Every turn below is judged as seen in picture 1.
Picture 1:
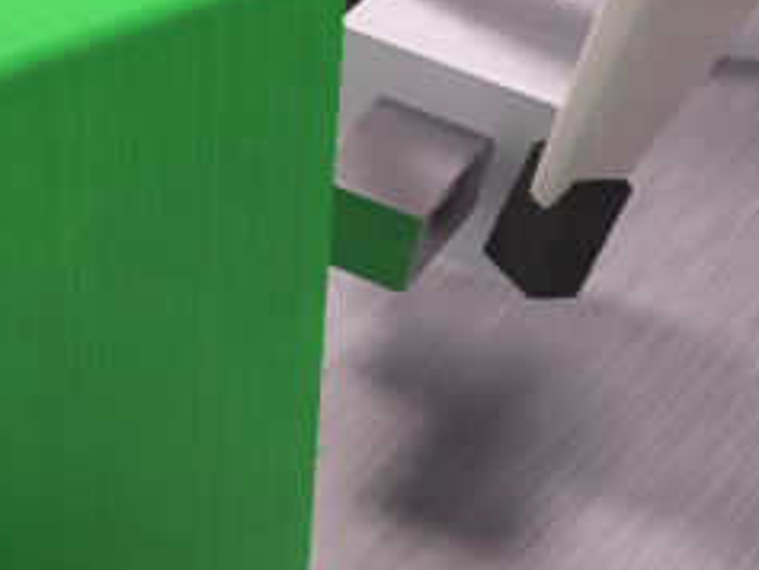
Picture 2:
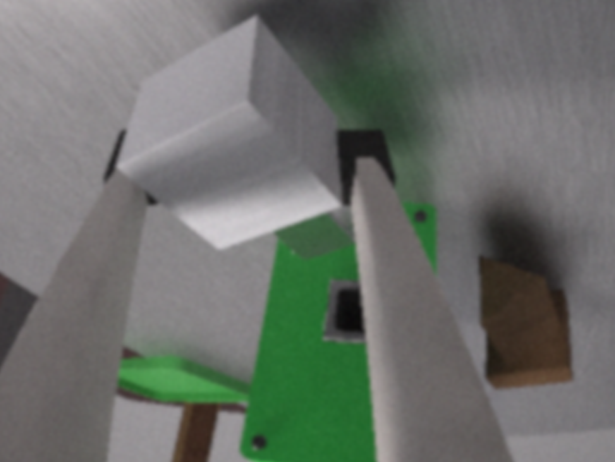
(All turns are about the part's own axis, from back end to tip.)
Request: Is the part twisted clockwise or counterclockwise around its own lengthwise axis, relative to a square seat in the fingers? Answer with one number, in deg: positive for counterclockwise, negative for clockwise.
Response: 3
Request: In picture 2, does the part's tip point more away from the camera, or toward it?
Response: Away
